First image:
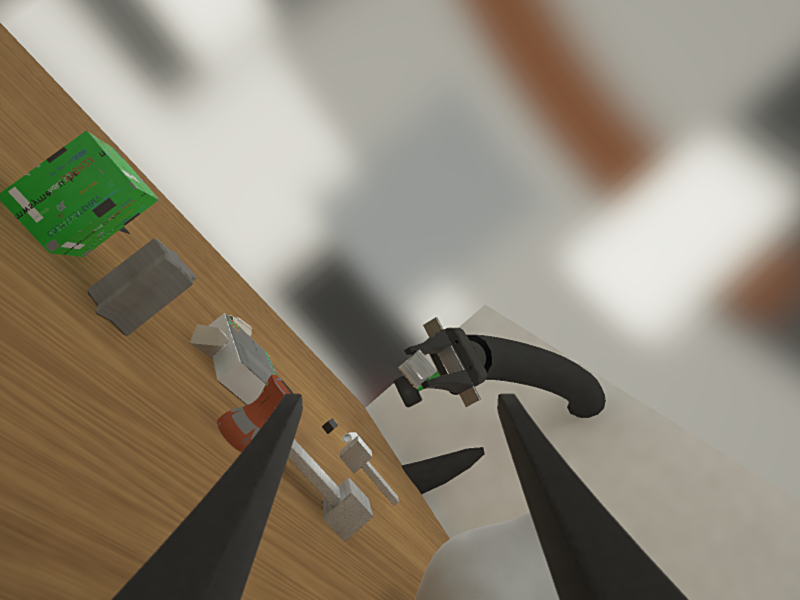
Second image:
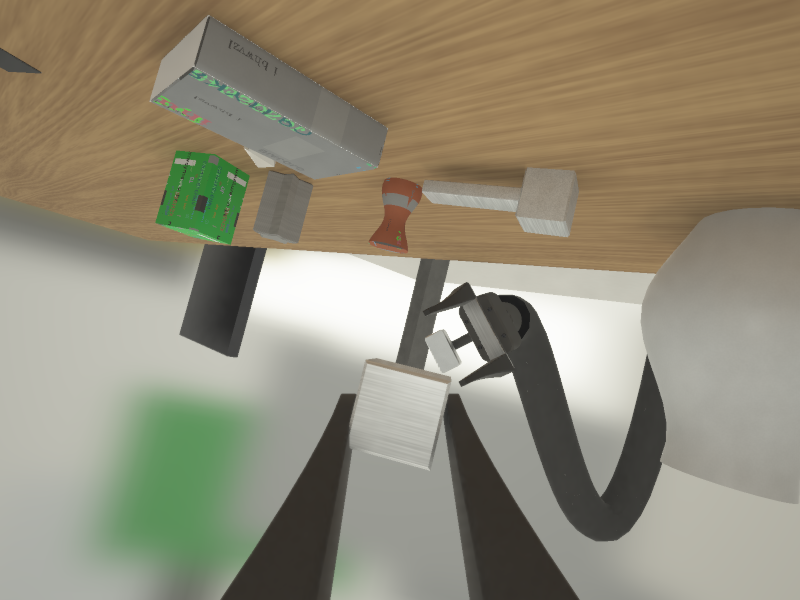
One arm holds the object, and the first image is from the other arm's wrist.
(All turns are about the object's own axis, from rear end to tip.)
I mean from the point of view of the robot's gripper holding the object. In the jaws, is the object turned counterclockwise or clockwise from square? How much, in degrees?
14 deg clockwise
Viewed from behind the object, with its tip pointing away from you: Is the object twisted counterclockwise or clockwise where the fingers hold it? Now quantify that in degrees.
14 deg clockwise
